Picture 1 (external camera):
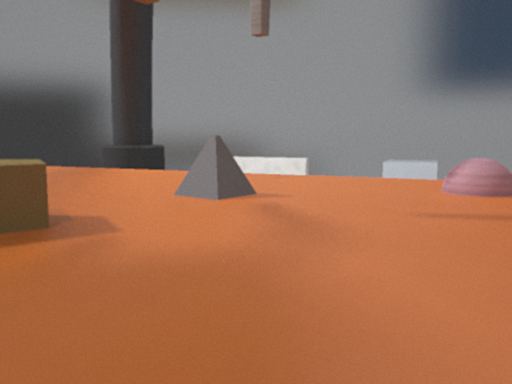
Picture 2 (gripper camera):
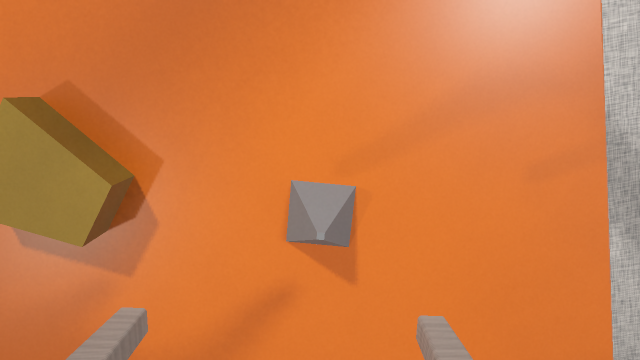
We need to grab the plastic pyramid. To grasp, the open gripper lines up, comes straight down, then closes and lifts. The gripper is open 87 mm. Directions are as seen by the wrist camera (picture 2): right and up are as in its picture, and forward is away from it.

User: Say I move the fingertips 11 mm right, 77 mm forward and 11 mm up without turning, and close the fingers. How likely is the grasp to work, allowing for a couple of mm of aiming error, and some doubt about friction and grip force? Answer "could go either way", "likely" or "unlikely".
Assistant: could go either way

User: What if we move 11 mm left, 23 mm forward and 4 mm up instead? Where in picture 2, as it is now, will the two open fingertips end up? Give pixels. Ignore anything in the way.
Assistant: (143, 288) and (373, 294)

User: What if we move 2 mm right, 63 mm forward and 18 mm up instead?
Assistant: (206, 237) and (388, 242)

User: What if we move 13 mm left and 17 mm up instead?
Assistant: (108, 268) and (377, 276)

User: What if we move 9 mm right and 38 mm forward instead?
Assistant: (207, 289) and (416, 295)

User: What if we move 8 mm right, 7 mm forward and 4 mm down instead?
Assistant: (180, 325) and (436, 332)

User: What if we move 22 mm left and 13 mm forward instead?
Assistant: (99, 308) and (345, 314)
